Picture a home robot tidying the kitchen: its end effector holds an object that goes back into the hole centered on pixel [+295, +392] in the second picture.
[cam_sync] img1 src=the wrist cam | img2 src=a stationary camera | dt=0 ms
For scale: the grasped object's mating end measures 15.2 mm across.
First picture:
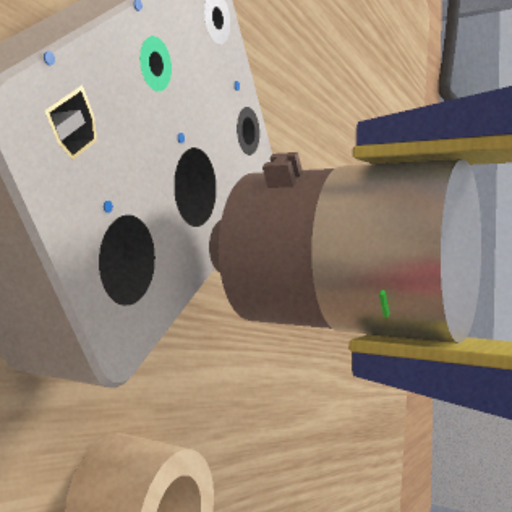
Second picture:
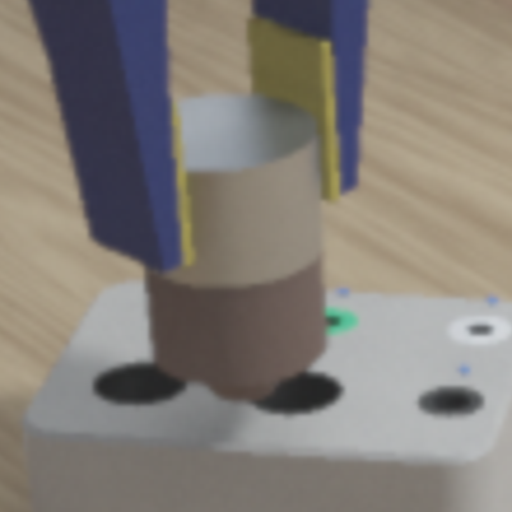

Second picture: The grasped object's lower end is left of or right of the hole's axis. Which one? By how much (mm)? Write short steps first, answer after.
Tip at [243, 387], hole at [295, 392]
Gap along the axis ≈ 5.7 mm
Pushed straight in, it lands at [245, 419]
Its miss has a component of 51.2 px left
Scale that way ≈ 6.4 px/mm
Offset = 51.2 / 6.4 = 8.0 mm
Answer: Left, 8.0 mm
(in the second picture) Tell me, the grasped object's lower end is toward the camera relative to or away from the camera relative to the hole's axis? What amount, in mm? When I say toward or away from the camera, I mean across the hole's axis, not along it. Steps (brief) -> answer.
The second picture: tip at [243, 387], hole at [295, 392]
The first picture: tip at [222, 246], hole at [196, 187]
Let g be the gap along the axis, d the offset away from the second picture's camera, and s the offset to the right in the second picture
s ≈ -8.0 mm
In the second picture it looks 1.3 mm out along the axis: 0.89 g + 0.46 d = 1.3
In the first picture it looks 4.6 mm out along the axis: 0.84 g - 0.37 d + 0.39 s = 4.6
Solving: g = 5.6 mm, d = -8.1 mm
Answer: Toward, 8.1 mm
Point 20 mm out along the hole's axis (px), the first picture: [292, 183]
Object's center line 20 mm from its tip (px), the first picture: [324, 248]
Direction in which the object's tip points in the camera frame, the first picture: [-0.80, -0.01, 0.60]
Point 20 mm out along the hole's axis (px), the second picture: [286, 276]
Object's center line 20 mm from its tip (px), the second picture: [233, 268]
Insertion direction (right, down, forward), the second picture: [0.02, 0.82, 0.58]
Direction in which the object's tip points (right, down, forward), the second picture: [0.02, 0.82, 0.58]
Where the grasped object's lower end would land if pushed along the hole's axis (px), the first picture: [197, 245]
